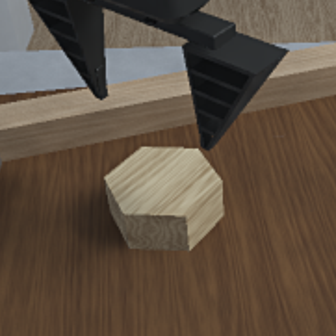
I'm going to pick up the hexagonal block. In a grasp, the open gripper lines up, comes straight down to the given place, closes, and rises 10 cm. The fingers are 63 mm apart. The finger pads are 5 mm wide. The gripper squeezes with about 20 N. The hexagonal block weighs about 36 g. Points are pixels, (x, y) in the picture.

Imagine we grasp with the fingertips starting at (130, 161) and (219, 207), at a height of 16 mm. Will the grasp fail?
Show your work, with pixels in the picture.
Way in: clear.
The fingers overlap it by 8 mm from their tips.
Width at the pads: 53 mm
Once gripped, the pads press on it head-on.
Weight: about 36 g
Center of mass: (164, 197), 8 mm horizontally from the middle of where it's gripped
The pads can hold that.
Answer: No
